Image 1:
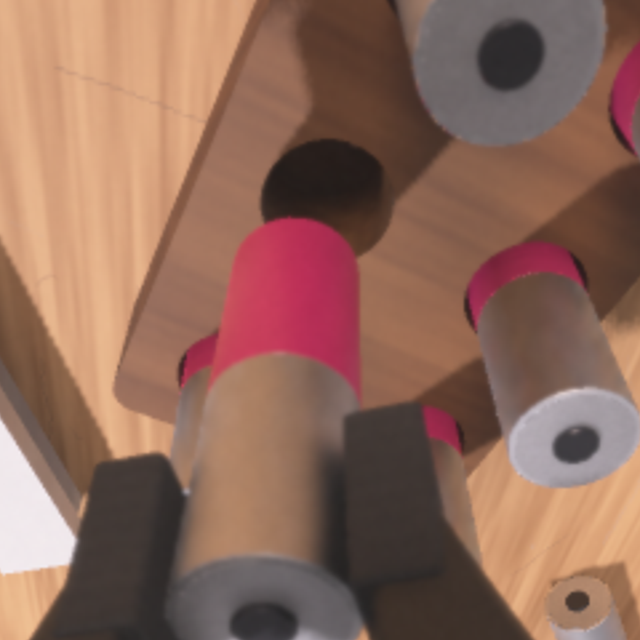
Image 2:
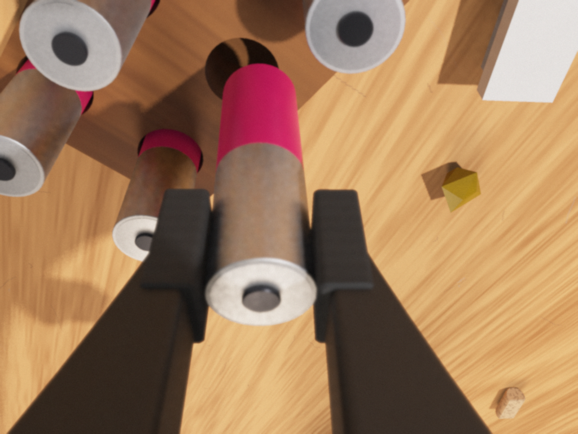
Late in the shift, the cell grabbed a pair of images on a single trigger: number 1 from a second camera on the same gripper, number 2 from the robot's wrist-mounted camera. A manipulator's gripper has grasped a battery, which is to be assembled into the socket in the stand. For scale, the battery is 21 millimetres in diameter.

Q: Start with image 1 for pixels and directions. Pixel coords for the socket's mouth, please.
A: [327, 205]
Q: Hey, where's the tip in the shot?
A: [295, 276]
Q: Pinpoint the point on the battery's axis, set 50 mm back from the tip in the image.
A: [276, 488]
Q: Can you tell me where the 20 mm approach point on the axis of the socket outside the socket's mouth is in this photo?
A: [329, 263]
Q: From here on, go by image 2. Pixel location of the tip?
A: [259, 96]
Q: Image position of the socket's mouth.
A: [242, 74]
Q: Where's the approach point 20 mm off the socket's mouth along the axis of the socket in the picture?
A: [238, 107]
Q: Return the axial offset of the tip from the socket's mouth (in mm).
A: 17.7 mm
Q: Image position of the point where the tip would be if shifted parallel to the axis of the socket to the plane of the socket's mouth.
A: [261, 67]
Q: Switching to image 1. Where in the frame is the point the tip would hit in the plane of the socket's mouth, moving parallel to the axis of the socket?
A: [296, 224]
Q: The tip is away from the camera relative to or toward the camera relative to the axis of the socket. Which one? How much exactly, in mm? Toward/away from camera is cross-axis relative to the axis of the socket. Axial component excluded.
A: Away, 3.6 mm
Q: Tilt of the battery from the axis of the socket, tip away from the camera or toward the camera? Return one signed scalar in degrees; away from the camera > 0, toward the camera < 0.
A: 0
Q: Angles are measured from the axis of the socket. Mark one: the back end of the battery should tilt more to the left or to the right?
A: right
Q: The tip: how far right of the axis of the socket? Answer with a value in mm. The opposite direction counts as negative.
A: -5.5
